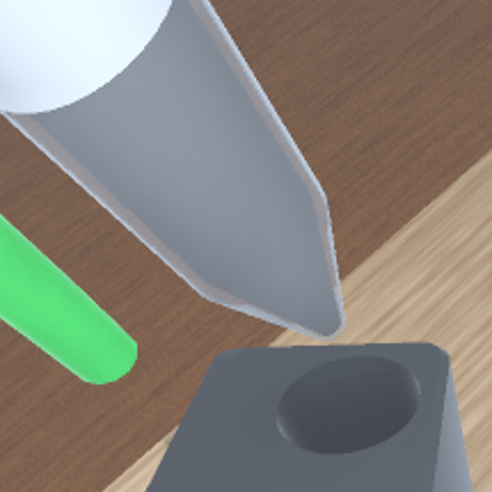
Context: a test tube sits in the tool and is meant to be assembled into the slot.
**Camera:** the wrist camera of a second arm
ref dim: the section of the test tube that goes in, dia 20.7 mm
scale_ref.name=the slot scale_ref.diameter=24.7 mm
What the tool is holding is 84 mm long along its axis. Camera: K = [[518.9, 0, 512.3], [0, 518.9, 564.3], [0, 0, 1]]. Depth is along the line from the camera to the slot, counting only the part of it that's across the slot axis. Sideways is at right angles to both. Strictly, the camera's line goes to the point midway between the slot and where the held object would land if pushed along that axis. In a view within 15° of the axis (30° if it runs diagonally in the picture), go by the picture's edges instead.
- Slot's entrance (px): (348, 401)
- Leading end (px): (330, 327)
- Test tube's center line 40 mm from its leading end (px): (89, 33)
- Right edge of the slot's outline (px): (417, 380)
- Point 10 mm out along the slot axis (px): (328, 350)
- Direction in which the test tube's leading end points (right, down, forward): [0.19, 0.20, 0.96]
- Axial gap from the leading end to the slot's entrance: 10.0 mm
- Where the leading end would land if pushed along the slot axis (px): (350, 378)

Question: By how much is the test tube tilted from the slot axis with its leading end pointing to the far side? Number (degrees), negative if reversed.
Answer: +16

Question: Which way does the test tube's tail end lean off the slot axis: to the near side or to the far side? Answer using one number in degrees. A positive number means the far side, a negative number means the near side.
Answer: -16

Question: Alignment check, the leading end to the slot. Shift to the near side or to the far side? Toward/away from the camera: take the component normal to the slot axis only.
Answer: Near side

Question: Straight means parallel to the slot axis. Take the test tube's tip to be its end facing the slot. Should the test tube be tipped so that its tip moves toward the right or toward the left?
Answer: Its tip should move toward the left.
